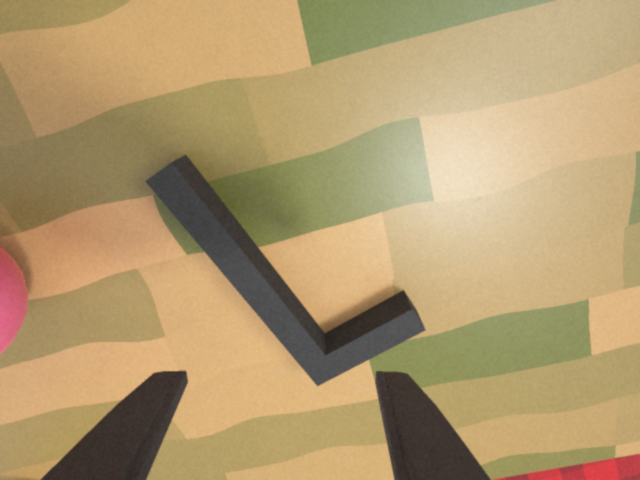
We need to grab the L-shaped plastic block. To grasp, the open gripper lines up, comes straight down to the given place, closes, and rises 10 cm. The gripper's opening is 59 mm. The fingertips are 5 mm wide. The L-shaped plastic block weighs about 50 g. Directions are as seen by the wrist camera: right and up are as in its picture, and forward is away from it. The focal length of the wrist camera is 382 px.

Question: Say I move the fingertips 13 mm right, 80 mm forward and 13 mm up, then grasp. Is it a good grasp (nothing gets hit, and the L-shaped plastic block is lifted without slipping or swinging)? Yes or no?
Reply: No

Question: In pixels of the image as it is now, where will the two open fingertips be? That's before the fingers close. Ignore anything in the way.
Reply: (266, 296) and (378, 297)

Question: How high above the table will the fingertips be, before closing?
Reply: 8 mm

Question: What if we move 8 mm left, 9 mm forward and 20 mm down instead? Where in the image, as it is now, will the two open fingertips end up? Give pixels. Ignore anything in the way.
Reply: (174, 424) and (348, 425)

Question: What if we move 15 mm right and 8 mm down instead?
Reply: (235, 402) and (422, 403)
